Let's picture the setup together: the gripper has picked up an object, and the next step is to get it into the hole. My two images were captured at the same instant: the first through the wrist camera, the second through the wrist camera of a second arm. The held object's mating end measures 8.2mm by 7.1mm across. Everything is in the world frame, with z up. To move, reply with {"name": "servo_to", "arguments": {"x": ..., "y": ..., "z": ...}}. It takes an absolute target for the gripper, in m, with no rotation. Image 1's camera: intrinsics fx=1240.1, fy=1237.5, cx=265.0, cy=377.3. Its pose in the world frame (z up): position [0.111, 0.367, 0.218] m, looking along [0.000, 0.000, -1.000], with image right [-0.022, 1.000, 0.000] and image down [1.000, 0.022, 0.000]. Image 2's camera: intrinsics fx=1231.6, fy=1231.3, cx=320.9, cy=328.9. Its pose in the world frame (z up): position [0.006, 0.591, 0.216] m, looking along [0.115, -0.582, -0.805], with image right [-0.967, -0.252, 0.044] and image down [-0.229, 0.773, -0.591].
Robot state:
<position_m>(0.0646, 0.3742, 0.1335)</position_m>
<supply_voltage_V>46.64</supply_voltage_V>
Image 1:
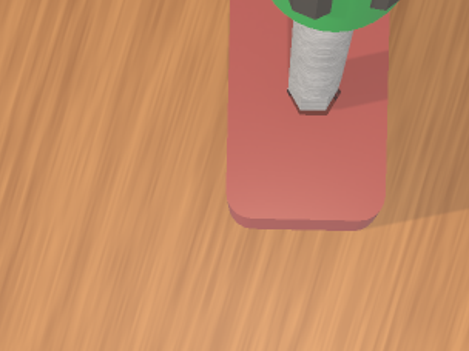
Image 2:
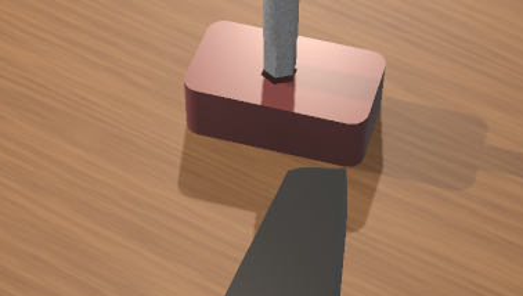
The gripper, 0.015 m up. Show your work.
Now at (0.0646, 0.3742, 0.1335)
Move by (0.0000, 0.0000, 0.0150)
x: 0.0646 + 0.0000 = 0.0646
y: 0.3742 + 0.0000 = 0.3742
z: 0.1335 + 0.0150 = 0.1485
Answer: {"name": "servo_to", "arguments": {"x": 0.0646, "y": 0.3742, "z": 0.1485}}
